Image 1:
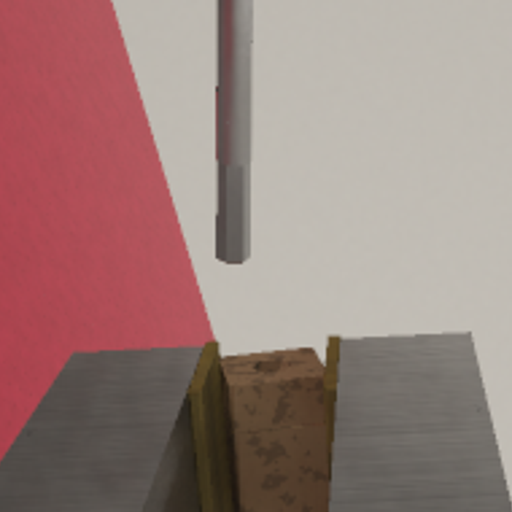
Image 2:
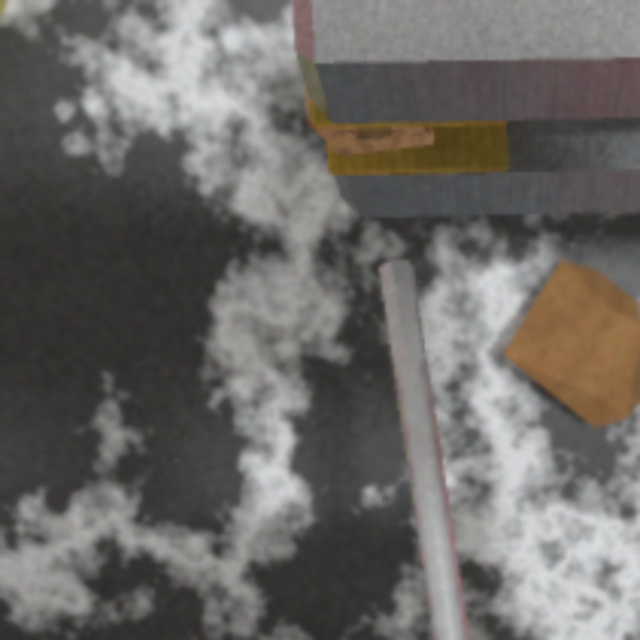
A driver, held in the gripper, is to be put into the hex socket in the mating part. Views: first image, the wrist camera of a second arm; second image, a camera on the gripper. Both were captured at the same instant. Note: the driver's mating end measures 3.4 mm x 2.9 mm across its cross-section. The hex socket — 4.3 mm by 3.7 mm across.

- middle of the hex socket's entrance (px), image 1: (272,365)
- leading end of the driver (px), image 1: (233,259)
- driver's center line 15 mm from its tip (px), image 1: (234,109)
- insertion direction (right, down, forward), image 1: [0.03, 0.93, 0.37]
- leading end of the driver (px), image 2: (396,265)
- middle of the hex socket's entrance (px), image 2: (372,132)
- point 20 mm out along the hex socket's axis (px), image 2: (390,345)
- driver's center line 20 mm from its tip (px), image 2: (426,467)
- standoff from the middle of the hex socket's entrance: 12 mm
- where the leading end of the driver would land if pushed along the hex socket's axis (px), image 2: (385,143)
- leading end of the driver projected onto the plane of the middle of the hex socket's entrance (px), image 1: (242,370)
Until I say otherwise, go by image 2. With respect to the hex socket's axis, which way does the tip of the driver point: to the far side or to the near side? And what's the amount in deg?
6° to the far side
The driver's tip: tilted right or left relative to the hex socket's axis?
left
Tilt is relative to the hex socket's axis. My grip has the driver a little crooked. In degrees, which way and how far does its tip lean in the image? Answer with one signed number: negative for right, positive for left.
3°
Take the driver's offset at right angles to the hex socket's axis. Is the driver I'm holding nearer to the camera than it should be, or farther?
It's farther than it should be.
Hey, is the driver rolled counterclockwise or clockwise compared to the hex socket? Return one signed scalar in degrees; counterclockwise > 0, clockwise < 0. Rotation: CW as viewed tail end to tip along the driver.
0
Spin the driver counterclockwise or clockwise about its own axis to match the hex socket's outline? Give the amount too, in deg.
0°
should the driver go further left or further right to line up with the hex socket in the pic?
further left
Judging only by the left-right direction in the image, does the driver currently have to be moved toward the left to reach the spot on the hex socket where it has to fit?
Yes
